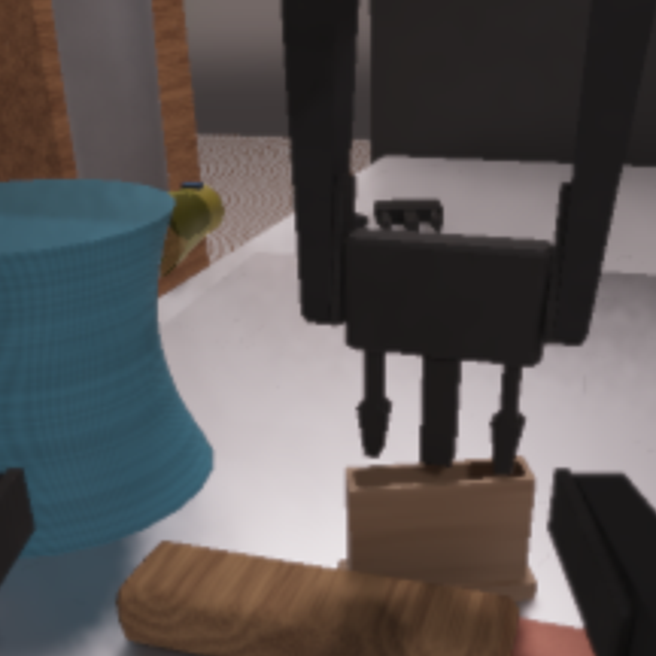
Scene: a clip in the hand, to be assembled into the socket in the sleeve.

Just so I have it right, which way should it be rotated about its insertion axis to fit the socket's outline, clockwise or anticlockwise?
Anticlockwise

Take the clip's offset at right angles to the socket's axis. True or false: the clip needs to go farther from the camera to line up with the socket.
False

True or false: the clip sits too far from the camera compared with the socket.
True
